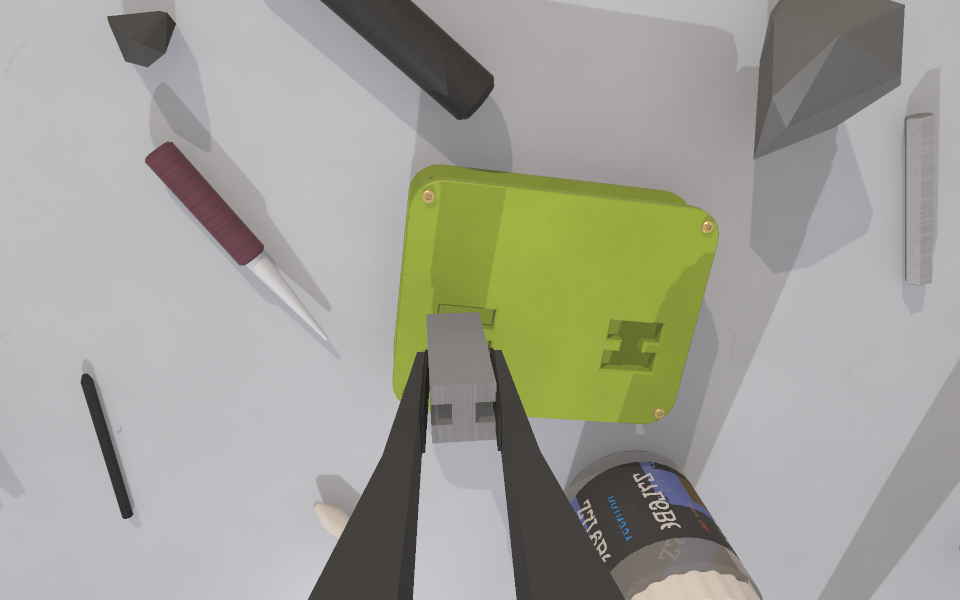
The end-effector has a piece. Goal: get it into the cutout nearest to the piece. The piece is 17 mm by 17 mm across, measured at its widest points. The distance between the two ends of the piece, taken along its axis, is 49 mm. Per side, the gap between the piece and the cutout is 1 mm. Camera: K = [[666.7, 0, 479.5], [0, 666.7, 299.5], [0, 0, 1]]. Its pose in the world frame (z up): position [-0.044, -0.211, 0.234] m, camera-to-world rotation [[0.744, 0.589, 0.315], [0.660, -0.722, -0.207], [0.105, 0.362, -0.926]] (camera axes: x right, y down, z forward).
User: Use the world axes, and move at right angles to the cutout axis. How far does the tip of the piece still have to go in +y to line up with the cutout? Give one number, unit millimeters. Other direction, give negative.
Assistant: 1.4
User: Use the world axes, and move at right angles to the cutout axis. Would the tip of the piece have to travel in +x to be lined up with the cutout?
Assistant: Yes
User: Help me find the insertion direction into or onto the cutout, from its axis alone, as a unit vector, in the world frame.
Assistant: [0.00, 0.00, -1.00]
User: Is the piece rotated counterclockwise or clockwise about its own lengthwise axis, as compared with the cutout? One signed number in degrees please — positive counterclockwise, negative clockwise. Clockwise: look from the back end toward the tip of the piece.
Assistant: 8
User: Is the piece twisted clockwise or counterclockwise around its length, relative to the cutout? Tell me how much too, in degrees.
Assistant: 8 degrees counterclockwise
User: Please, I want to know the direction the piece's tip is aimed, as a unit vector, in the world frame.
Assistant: [0.01, 0.00, -1.00]
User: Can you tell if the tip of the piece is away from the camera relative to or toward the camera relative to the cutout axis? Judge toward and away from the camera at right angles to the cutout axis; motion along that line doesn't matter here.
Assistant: Toward
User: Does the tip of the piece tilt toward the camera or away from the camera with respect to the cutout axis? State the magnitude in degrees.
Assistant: 0 degrees
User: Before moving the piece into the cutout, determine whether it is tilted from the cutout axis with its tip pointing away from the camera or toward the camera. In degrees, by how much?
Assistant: 0 degrees
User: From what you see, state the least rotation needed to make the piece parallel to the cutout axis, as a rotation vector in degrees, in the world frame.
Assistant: [0, 1, 0]
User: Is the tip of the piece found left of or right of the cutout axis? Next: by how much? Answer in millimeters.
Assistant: 4.0 mm left
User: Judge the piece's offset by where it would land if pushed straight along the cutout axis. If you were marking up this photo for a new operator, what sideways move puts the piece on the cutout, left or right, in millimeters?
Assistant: Right, 4.0 mm
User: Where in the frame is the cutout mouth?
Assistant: [464, 333]
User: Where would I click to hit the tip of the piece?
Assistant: [453, 337]
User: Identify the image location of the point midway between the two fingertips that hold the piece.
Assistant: [459, 365]
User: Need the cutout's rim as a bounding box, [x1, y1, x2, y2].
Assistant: [434, 305, 495, 360]
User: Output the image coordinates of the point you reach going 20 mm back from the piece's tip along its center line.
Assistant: [457, 364]
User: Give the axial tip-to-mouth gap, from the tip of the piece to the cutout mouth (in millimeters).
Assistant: 6.5
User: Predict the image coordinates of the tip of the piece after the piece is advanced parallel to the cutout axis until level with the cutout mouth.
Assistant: [451, 329]
